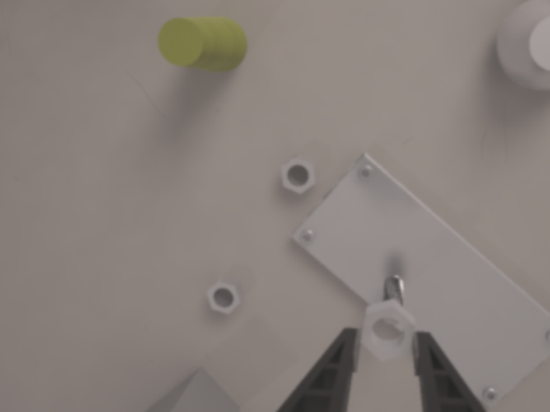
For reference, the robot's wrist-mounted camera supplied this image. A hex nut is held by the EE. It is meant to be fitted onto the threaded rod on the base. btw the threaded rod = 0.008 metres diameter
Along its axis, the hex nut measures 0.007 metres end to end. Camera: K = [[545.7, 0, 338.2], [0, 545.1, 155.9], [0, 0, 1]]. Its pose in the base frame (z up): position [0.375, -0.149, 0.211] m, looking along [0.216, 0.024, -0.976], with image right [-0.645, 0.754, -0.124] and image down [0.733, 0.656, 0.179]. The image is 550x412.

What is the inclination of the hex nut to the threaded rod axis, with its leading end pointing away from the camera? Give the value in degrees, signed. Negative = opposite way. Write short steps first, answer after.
If it were straight, the hex nut would be seen about 27° from end-on
It's seen about 20° from end-on
Its rear end leans 27 - 20 = 7° nearer to the camera, so its leading end points further from the camera
Final answer: 7
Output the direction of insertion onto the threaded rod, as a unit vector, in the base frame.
[0.00, 0.00, -1.00]
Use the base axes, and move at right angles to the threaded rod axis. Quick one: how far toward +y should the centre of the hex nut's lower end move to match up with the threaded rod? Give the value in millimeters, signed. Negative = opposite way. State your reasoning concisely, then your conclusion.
Move to the right ≈ 1.2 mm, along [-0.61, 0.79, 0.00]
Move further from the camera ≈ 18.4 mm, along [0.79, 0.61, 0.00]
y: 1.2 × 0.79 + 18.4 × 0.61 = 12.2 mm
Final answer: 12.2
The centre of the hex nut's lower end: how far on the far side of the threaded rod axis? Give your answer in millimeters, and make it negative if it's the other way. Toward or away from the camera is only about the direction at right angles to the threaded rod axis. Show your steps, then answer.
Leading end at [387, 324], threaded rod at [392, 315]
Gap along the axis ≈ 42.8 mm
Pushed straight on, it lands at [392, 265]
Its miss has a component of 49.4 px nearer to the camera
Scale that way ≈ 2.68 px/mm
Offset = 49.4 / 2.68 = 18.4 mm
Final answer: -18.4
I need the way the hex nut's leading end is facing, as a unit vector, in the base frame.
[0.12, 0.07, -0.99]
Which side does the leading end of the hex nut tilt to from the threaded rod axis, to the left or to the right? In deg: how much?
1 degree left
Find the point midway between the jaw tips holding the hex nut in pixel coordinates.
[386, 338]
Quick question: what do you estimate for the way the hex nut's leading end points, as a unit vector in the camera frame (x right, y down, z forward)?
[0.10, -0.05, 0.99]
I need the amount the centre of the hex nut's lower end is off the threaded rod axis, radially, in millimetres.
18.5
